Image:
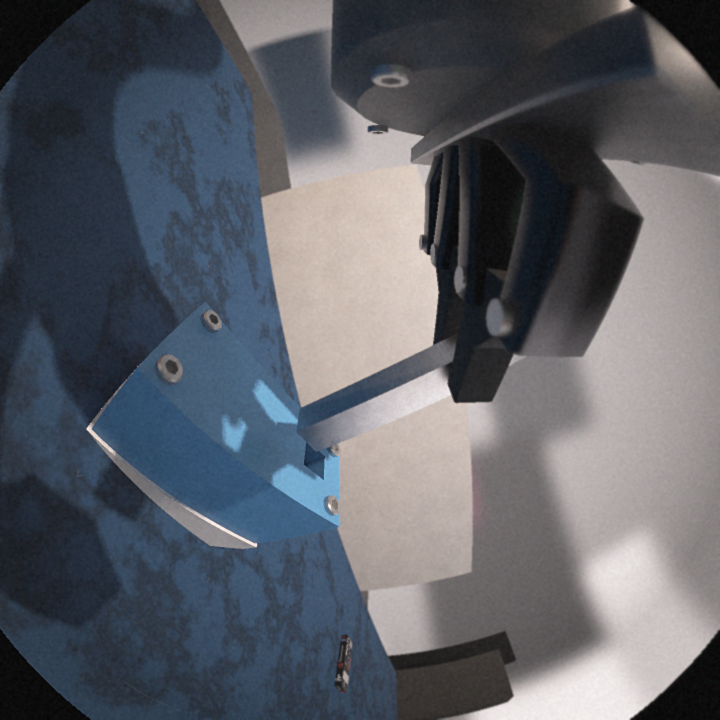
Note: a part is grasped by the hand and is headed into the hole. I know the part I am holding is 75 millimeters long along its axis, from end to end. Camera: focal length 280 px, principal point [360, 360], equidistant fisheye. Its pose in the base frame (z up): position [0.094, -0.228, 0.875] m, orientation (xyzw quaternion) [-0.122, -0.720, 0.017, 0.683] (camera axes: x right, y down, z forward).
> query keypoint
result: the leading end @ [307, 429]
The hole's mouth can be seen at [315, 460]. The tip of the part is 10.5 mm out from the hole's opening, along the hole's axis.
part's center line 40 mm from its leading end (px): [447, 367]
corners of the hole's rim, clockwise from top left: [306, 439], [324, 456], [323, 480], [303, 464]
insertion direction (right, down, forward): [-0.85, 0.46, 0.24]
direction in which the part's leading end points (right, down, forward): [-0.88, 0.43, 0.20]
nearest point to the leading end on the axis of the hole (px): [341, 449]
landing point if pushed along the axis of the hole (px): [279, 442]

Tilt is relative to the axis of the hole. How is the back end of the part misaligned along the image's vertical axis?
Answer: Tilted down

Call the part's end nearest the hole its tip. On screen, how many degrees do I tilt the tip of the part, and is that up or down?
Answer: 2°, down

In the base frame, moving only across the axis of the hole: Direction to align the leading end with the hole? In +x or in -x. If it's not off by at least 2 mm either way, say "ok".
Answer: -x

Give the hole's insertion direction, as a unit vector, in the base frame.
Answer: [-0.14, 0.31, -0.94]

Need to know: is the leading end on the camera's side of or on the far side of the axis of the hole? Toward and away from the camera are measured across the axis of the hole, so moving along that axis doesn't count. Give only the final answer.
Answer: camera's side

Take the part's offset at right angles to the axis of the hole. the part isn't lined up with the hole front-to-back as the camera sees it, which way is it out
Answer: forward, toward the camera

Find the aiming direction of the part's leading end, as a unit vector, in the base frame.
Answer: [-0.10, 0.27, -0.96]

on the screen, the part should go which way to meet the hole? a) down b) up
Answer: a

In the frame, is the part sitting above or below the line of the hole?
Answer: Above

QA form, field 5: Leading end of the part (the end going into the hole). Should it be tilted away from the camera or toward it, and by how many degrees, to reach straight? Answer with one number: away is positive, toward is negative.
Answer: 3°

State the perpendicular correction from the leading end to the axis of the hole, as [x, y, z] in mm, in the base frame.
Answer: [-10.2, 12.2, 5.6]

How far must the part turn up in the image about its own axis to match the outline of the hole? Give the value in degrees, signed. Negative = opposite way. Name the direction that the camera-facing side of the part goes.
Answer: 0
